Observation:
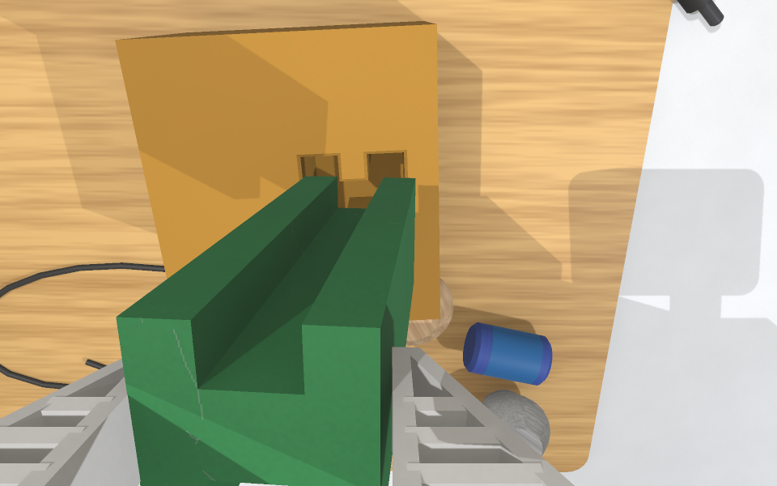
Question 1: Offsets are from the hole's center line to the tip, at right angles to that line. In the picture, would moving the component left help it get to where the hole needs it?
Yes
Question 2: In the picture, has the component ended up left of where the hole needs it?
No
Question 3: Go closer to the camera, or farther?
Farther.
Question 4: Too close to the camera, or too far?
Too close.
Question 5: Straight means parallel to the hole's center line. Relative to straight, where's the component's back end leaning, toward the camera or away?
It's leaning toward the camera.
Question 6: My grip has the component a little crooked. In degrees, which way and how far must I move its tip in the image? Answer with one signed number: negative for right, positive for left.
5.9°
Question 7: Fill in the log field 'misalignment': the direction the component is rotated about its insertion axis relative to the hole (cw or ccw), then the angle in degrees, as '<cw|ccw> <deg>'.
cw 2.6
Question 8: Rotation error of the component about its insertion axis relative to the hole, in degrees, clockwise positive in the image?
+2.6
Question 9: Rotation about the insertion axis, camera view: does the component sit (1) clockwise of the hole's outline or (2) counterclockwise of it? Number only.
1
